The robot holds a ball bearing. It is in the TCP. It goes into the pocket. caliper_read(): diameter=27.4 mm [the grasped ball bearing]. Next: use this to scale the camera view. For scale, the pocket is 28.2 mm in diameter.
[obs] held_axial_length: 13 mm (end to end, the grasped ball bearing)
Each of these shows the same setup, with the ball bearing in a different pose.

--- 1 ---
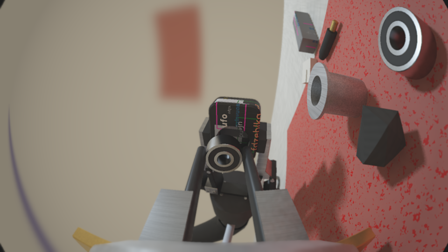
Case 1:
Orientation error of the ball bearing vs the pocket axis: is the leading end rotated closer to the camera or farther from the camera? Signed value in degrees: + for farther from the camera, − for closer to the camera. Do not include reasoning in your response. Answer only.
4.2

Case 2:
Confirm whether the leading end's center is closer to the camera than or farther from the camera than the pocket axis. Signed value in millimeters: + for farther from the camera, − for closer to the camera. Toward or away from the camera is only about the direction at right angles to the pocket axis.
4.2

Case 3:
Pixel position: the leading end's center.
[223, 149]

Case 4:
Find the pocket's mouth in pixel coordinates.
[232, 141]

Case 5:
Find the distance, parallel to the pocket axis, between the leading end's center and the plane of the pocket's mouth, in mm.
8.2 mm

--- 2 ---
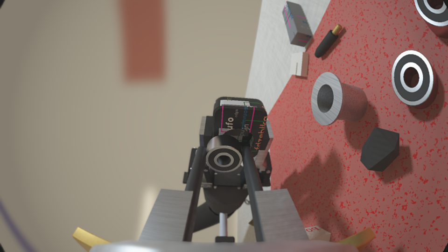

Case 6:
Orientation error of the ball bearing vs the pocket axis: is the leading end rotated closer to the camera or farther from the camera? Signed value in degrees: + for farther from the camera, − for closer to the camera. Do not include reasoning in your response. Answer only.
4.0

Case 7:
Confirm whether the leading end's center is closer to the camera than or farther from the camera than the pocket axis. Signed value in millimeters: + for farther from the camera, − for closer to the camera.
1.6

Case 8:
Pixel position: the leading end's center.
[224, 148]

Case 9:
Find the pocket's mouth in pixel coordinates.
[236, 142]

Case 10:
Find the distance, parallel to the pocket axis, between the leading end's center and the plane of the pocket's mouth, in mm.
4.8 mm

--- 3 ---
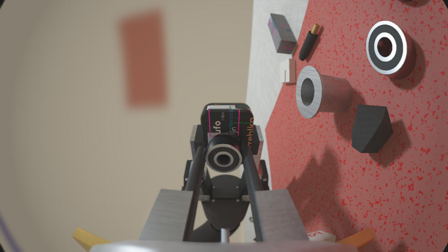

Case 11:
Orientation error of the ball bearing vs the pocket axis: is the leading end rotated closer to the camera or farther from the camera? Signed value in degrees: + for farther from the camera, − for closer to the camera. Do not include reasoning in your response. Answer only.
-0.1

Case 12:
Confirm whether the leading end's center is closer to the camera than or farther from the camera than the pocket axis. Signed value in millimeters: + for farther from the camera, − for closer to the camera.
-0.9

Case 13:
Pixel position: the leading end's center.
[224, 149]

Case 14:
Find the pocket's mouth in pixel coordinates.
[226, 147]

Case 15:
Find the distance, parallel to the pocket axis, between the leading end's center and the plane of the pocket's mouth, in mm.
3.6 mm

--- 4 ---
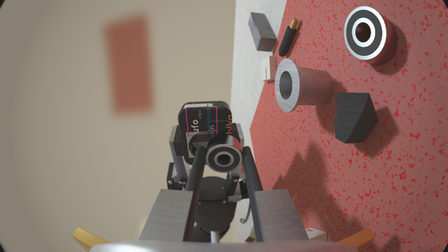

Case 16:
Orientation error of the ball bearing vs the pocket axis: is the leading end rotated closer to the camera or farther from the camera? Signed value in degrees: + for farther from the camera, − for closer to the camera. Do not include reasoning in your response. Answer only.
-0.9

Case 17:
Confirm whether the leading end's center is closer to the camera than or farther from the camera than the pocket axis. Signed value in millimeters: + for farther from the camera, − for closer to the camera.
2.2

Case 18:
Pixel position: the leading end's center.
[224, 149]

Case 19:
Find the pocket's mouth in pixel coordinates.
[206, 146]

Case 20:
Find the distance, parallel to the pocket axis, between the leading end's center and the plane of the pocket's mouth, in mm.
2.1 mm

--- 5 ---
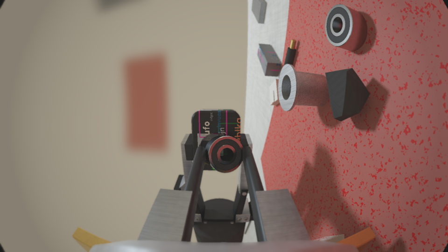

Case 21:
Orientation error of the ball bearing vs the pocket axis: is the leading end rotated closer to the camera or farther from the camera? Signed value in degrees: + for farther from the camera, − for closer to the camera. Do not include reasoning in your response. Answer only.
13.7

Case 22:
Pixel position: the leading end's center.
[221, 152]

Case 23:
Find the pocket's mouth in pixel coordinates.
[215, 149]

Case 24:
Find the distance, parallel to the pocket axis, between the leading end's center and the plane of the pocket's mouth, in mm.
Can't tell exactly from this far: probably 0 to 11 mm. A closer look would help.

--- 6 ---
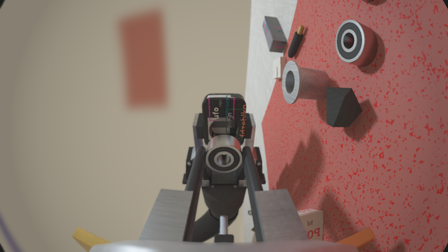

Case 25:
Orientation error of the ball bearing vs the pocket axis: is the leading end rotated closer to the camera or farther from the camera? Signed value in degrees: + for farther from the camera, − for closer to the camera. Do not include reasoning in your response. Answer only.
0.1

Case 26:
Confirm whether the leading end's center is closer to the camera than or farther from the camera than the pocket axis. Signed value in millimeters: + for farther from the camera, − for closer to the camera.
0.1

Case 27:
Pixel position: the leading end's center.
[224, 149]

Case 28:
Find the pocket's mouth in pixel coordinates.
[224, 131]

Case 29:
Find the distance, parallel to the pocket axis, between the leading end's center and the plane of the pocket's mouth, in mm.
30.0 mm

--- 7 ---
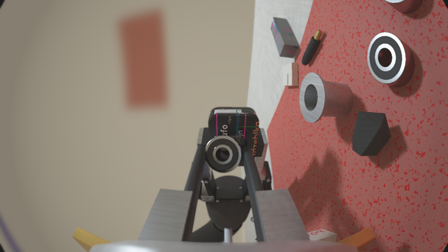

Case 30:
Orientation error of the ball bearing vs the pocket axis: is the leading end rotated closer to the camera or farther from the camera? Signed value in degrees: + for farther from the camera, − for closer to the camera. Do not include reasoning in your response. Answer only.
31.4

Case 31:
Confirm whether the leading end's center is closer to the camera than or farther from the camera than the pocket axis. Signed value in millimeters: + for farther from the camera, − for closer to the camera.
-3.1

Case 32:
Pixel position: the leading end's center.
[225, 152]

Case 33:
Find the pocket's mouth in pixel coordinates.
[232, 150]

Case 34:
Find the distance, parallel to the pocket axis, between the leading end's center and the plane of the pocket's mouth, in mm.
7.5 mm
